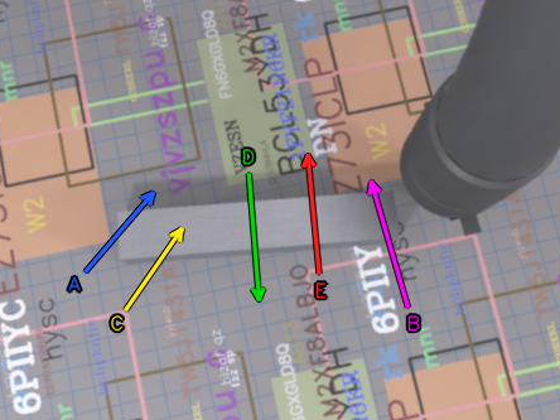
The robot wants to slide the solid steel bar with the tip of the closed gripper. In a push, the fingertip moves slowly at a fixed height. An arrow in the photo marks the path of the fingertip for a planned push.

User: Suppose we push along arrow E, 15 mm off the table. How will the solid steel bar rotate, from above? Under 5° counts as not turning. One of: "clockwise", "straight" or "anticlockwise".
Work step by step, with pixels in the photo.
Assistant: The push goes from (319, 272) to (307, 155).
In the photo, it goes mostly up.
The center of mass is at (257, 228).
The push's line passes right of the center of mass.
Pushing up, right of the center of mass, turns it counterclockwise.
Answer: anticlockwise
